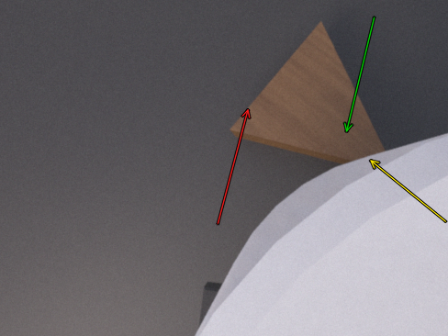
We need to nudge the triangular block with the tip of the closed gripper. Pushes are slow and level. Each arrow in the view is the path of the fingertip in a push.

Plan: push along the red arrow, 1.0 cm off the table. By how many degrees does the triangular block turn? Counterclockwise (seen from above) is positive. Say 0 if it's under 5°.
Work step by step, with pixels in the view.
The push goes from [217, 223] to [247, 109].
In the view, it goes mostly up.
The center of mass is at [312, 112].
The push's line passes left of the center of mass.
Pushing up, left of the center of mass, turns it clockwise.
Answer: -29
